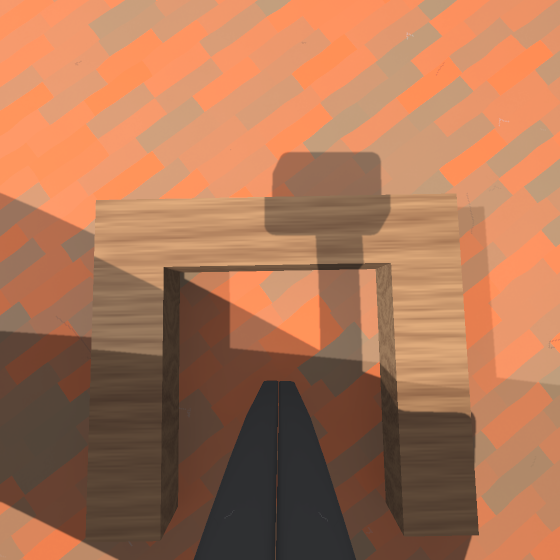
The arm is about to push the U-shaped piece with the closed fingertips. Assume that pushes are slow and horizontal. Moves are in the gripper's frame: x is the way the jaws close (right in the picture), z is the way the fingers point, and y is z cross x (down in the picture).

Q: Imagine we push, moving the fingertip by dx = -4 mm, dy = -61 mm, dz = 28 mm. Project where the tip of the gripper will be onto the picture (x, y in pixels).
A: (272, 208)

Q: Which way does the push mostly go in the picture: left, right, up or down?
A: up

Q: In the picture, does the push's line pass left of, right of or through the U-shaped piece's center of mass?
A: Through it

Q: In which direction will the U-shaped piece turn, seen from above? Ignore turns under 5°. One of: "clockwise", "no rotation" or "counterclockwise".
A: no rotation

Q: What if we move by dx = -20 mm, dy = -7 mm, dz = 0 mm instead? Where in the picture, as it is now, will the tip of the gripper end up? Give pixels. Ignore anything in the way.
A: (222, 373)

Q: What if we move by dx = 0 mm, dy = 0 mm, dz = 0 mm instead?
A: (277, 391)
